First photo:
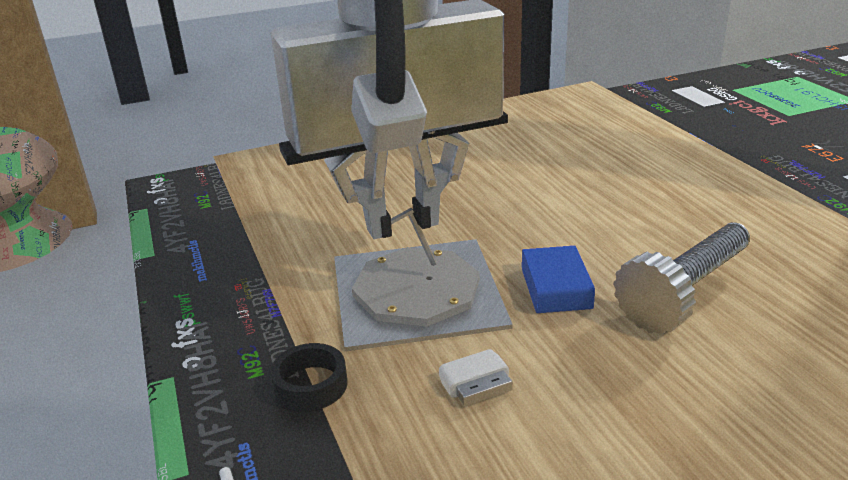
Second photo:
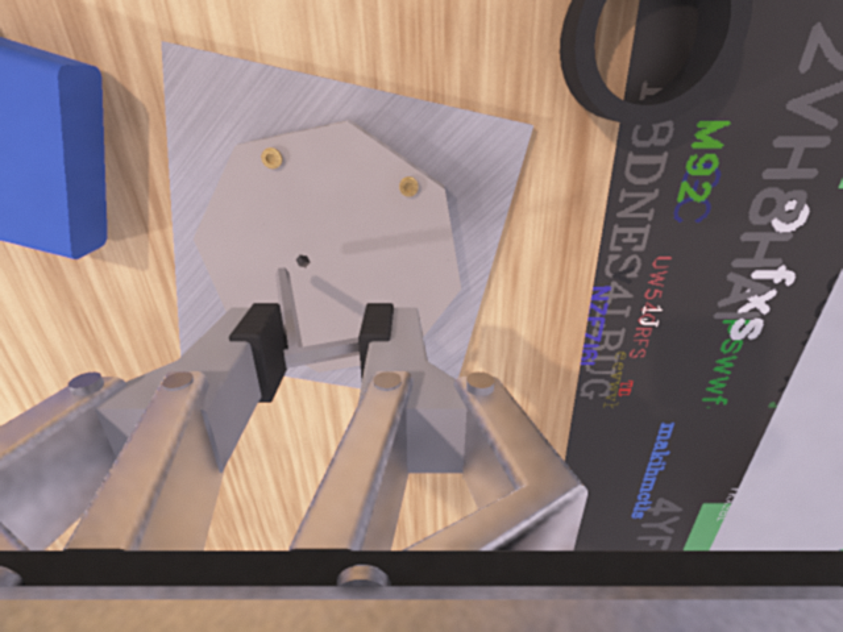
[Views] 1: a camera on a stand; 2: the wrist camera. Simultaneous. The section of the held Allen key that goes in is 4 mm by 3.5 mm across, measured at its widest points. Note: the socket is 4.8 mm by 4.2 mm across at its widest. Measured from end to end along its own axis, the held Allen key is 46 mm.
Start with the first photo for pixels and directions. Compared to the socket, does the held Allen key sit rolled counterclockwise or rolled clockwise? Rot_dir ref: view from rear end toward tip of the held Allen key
Counterclockwise
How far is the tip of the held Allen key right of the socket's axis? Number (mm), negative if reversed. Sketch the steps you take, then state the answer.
Tip at [434, 264], socket at [429, 278]
Gap along the axis ≈ 10.2 mm
Pushed straight in, it lands at [434, 277]
Its miss has a component of 5.5 px right
Scale that way ≈ 1.51 px/mm
Offset = 5.5 / 1.51 = 3.6 mm
So: 3.6
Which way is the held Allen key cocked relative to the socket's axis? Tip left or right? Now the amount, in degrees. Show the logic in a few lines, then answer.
Tip at [434, 264]
30 mm back along its center line: [417, 228]
If it were straight, that would be at [432, 224]
The difference has a component of 14.9 px left
At about 1.57 px/mm, that's 14.9 / 1.57 = 9.5 mm
Its rear end leans asin(9.5 / 30) = 18° that way, so its tip points right
So: Right, 18 degrees
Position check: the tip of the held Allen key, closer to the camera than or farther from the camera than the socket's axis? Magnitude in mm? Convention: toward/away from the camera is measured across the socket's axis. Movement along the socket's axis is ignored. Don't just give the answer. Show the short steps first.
The first photo: tip at [434, 264], socket at [429, 278]
The second photo: tip at [282, 272], socket at [303, 261]
Let g be the gap along the axis, d the offset away from the first photo's camera, and s the offset to the right in the first photo
s ≈ 3.6 mm
In the first photo it looks 9.0 mm out along the axis: 0.83 g + 0.56 d = 9.0
In the second photo it looks 6.2 mm out along the axis: 0.43 g + 0.86 d + 0.26 s = 6.2
Solving: g = 10.1 mm, d = 1.1 mm
So: Farther, 1.1 mm
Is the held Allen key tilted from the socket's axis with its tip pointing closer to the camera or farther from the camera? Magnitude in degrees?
Farther, 3 degrees
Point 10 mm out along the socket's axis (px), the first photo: [428, 265]
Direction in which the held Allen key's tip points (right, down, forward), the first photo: [0.35, 0.76, 0.54]
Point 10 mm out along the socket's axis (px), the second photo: [295, 273]
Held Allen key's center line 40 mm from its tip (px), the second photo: [293, 346]
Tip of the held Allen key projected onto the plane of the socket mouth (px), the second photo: [291, 260]
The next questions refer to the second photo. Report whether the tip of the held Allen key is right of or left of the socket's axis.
Left
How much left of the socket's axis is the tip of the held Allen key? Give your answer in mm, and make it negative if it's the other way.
3.7
